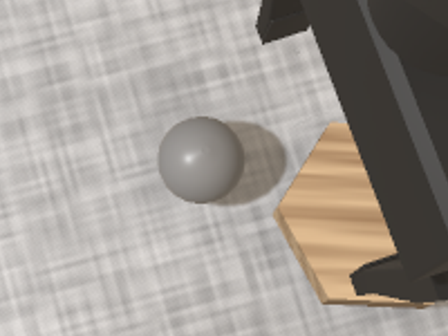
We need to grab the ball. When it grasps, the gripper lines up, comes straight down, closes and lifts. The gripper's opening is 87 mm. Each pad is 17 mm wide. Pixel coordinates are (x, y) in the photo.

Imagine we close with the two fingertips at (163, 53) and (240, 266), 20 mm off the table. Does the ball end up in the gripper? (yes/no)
yes
